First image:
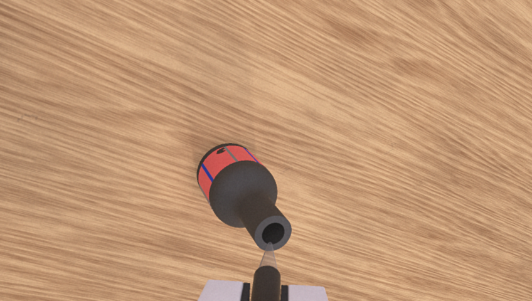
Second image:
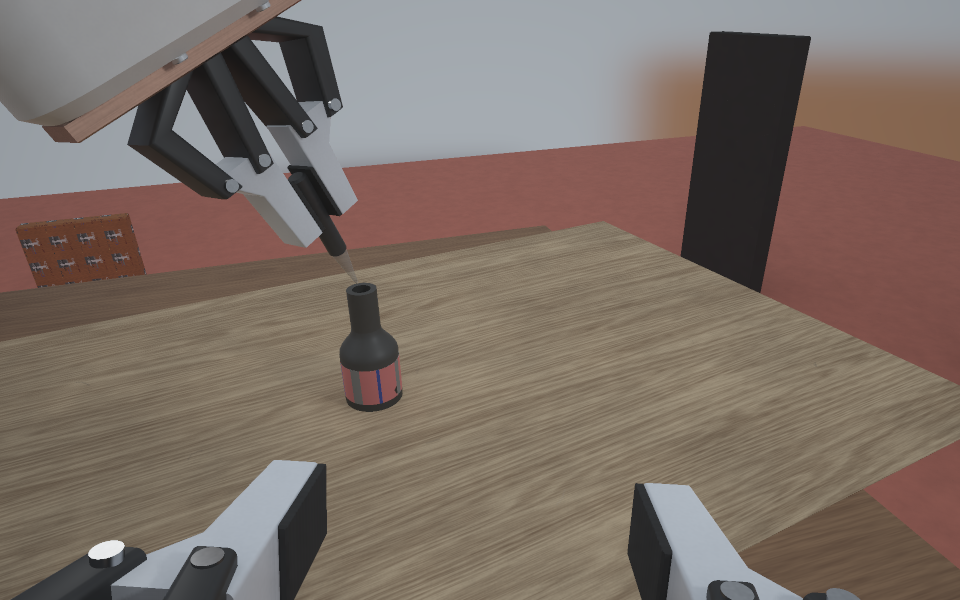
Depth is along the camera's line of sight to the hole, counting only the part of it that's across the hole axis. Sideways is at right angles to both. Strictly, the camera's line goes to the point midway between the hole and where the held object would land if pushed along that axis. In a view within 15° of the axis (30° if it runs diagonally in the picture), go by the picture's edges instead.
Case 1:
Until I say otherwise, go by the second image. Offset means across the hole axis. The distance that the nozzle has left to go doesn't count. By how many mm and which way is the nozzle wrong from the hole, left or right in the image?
1.7 mm left
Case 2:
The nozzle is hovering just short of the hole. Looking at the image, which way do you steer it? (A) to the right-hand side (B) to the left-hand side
A
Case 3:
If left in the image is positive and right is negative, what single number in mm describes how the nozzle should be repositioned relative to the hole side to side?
-1.7 mm
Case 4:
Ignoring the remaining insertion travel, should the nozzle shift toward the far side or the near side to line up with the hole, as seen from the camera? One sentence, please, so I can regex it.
It should shift toward the far side.
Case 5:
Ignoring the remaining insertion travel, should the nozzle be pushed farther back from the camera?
Yes.
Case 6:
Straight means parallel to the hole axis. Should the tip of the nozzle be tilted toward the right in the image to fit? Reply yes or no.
no
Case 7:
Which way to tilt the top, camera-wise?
Away from the camera.
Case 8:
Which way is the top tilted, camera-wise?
Toward the camera.
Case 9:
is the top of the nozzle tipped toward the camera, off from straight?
yes
